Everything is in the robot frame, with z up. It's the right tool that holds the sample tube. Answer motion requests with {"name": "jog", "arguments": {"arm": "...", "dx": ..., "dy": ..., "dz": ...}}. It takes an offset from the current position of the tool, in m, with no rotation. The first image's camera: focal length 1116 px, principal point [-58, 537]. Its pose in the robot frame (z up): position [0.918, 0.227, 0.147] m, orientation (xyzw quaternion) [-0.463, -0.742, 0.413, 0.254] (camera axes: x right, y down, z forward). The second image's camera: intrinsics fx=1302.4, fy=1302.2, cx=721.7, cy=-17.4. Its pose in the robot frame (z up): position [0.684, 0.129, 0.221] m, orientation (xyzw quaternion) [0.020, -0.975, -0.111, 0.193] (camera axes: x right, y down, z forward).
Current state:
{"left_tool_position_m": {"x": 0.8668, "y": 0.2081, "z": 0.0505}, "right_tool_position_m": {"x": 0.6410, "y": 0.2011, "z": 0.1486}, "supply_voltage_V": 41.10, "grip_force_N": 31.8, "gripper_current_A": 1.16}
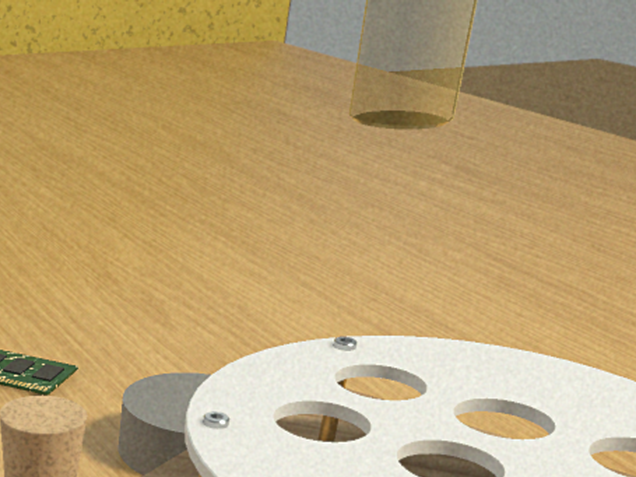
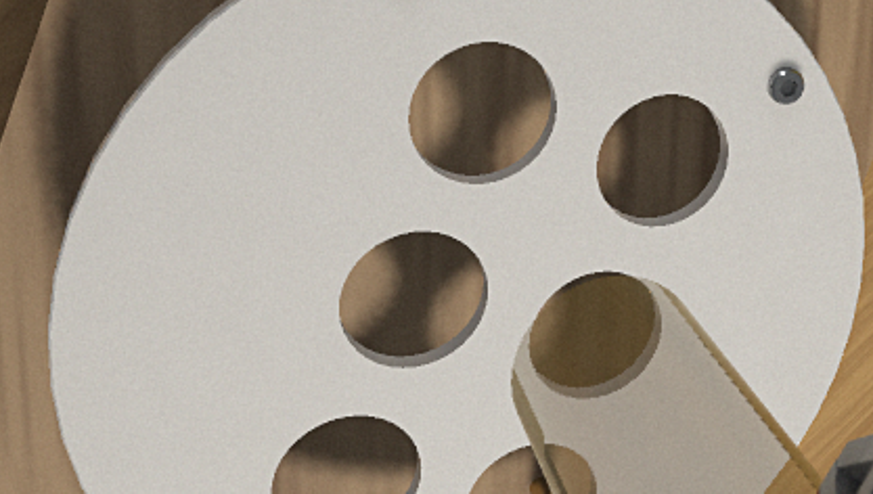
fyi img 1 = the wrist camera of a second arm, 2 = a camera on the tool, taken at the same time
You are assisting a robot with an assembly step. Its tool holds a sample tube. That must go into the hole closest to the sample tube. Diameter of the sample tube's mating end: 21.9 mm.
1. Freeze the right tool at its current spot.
{"name": "jog", "arguments": {"arm": "right", "dx": 0.0000, "dy": 0.0000, "dz": 0.0000}}
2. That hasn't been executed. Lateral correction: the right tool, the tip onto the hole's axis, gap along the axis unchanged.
{"name": "jog", "arguments": {"arm": "right", "dx": -0.0019, "dy": -0.0044, "dz": 0.0000}}
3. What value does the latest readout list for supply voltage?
41.10 V
